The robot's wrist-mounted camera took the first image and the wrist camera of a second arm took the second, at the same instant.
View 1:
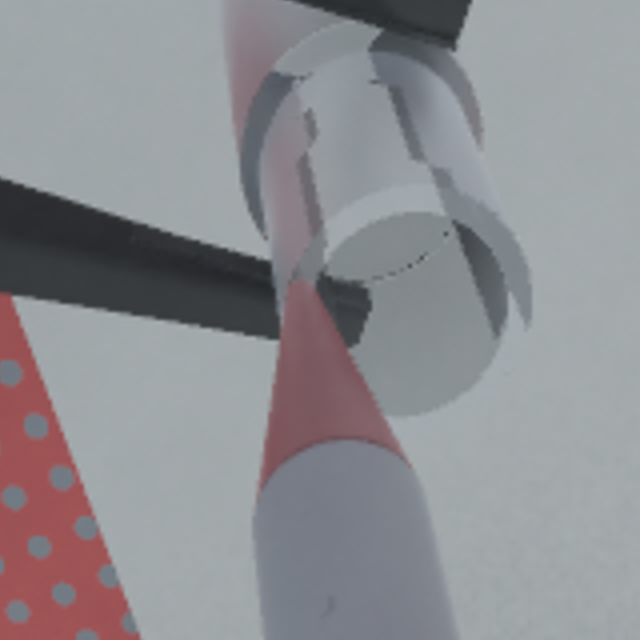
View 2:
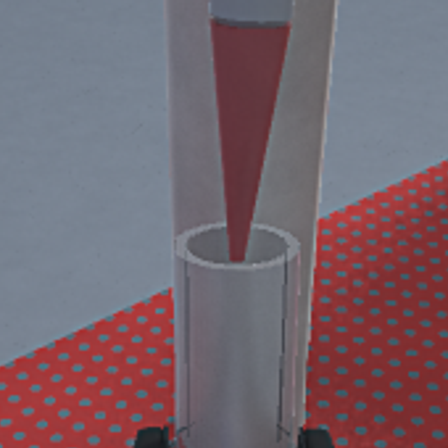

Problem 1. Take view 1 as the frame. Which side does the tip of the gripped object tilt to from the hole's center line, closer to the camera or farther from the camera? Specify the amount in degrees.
closer, 2°

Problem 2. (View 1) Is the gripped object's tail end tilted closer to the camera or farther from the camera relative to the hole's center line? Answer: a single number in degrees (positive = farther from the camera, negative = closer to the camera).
2

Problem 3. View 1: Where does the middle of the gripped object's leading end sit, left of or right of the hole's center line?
left

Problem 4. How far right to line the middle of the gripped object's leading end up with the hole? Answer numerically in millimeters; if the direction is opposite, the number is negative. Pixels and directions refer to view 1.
7

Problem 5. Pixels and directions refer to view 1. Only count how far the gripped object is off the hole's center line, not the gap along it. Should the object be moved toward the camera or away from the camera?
away from the camera

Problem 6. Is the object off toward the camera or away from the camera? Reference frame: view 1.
toward the camera

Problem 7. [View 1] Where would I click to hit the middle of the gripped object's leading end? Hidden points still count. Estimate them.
(300, 293)

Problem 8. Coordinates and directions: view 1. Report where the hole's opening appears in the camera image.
(407, 318)

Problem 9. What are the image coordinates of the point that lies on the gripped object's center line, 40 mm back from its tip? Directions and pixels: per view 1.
(347, 565)

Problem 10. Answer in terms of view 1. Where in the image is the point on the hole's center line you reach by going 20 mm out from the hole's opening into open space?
(438, 428)

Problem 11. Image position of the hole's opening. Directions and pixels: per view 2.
(236, 245)

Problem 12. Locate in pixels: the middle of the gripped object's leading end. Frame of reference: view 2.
(236, 259)

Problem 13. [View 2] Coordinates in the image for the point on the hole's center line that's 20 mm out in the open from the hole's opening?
(238, 117)

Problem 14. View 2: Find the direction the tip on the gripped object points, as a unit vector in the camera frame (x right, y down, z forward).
[-0.03, 0.90, 0.44]

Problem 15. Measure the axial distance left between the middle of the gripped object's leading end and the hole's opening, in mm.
1 mm

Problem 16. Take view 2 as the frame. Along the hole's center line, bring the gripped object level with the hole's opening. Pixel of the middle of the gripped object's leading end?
(236, 267)

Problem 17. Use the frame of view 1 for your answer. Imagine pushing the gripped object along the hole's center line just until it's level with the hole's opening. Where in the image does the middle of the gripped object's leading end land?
(299, 287)
